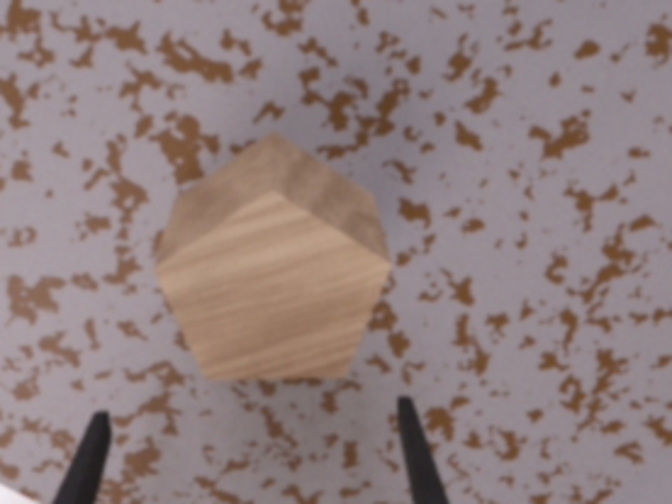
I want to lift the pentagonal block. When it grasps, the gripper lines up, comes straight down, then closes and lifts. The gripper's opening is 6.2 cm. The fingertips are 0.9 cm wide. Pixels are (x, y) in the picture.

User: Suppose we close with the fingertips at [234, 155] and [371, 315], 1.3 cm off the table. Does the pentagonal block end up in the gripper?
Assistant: Yes.
